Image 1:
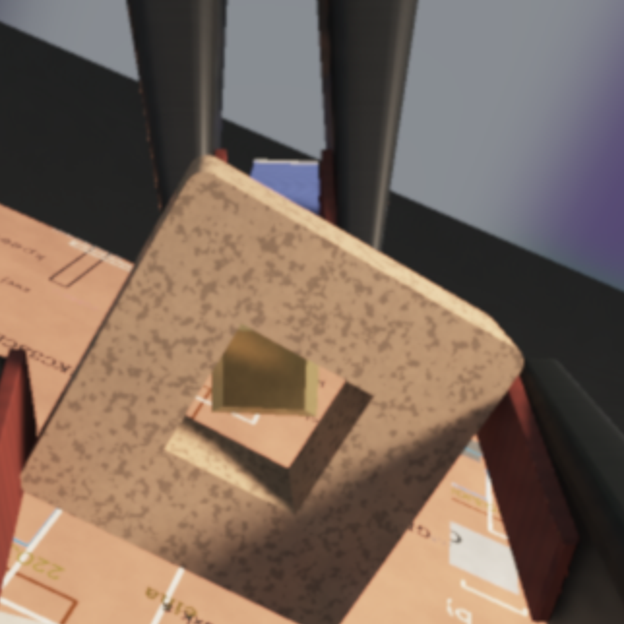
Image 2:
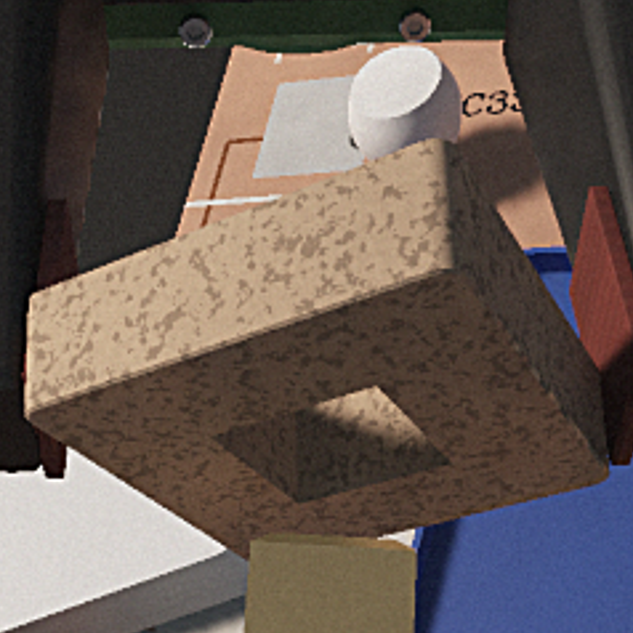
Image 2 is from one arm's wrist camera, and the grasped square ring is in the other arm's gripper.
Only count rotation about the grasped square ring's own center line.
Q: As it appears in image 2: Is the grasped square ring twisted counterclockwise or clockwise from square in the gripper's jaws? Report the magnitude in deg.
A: Counterclockwise, 29.3°
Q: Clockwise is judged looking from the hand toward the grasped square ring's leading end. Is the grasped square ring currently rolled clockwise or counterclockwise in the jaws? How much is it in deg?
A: Clockwise, 29.3°
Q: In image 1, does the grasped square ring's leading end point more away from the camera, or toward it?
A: Away
